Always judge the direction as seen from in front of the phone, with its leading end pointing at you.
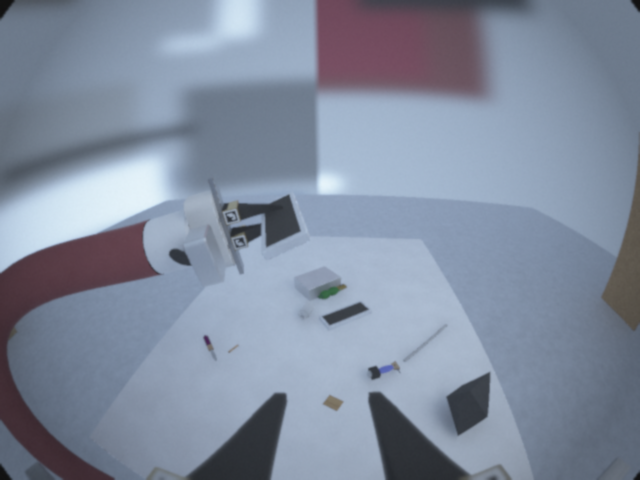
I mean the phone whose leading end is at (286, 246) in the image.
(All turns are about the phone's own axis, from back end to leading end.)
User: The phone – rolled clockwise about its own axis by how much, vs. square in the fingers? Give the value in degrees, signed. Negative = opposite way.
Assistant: -14.1
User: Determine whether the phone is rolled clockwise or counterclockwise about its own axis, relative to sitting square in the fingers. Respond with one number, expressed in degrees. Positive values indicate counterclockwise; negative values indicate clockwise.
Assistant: 14.1
